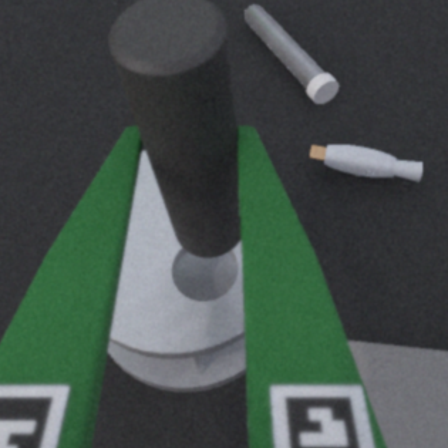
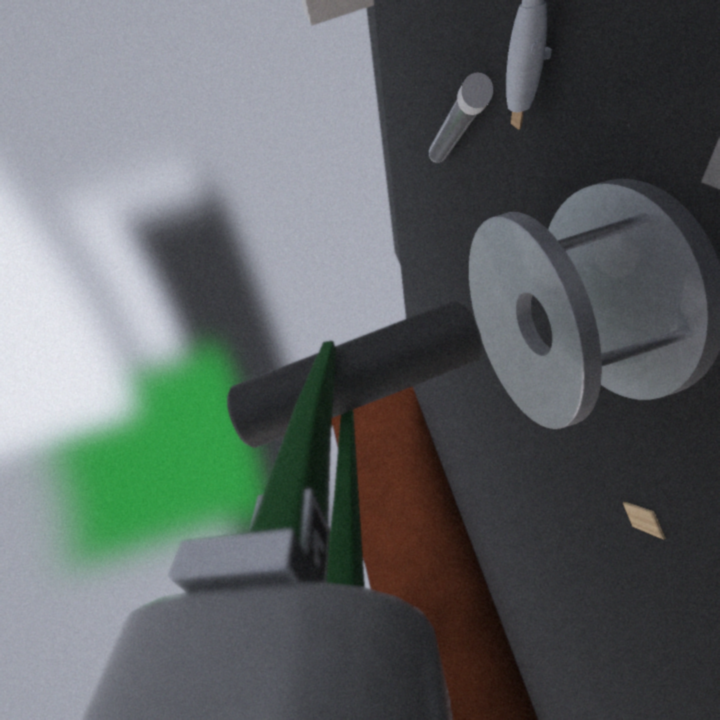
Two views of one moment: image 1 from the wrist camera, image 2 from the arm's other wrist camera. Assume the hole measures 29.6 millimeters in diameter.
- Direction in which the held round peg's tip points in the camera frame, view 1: [0.08, 0.62, 0.78]
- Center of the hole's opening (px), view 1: (204, 268)
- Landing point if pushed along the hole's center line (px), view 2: (526, 310)
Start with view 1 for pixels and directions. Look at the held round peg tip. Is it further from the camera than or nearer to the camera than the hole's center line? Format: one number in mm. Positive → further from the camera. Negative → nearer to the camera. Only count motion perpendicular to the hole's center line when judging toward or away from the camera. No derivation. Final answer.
4.5
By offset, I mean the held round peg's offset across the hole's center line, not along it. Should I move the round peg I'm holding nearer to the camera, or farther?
I should move it nearer.
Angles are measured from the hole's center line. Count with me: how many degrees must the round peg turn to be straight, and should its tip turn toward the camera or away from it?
4 degrees, toward the camera.
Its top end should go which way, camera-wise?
Away from the camera.
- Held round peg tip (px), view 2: (468, 329)
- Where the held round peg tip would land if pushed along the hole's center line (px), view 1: (214, 257)
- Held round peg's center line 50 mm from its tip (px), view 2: (365, 369)
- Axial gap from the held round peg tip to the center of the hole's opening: 27.4 mm
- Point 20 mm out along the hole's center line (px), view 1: (201, 246)
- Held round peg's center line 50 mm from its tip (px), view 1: (195, 158)
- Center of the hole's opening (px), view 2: (532, 324)
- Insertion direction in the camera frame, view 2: [0.95, -0.30, -0.02]
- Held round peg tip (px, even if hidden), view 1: (210, 225)
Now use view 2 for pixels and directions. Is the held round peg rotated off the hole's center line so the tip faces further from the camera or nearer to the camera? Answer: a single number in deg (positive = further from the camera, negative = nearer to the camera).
2
